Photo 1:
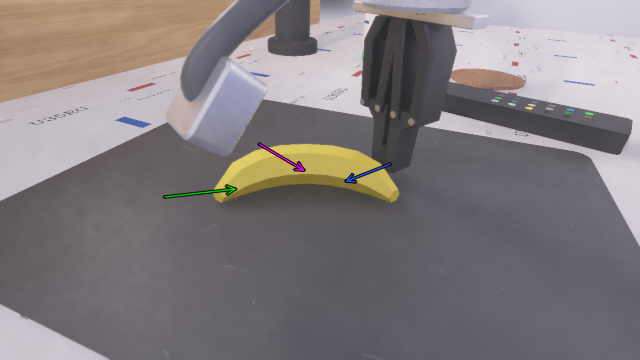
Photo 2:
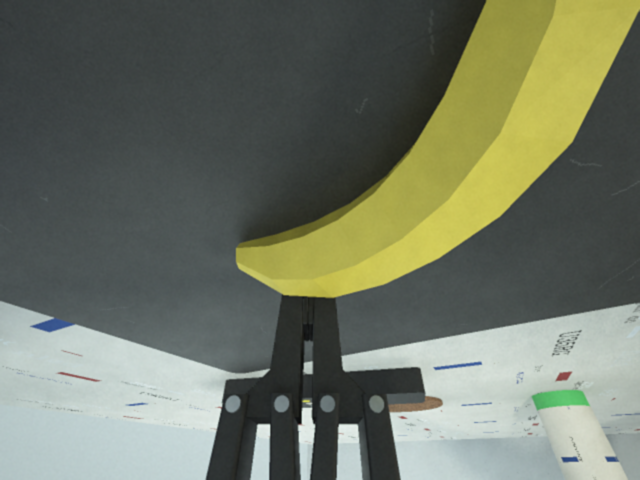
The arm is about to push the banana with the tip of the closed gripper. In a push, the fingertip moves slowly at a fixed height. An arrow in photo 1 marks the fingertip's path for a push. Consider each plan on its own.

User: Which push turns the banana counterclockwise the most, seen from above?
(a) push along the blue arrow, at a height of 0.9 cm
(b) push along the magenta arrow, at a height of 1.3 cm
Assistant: (b)
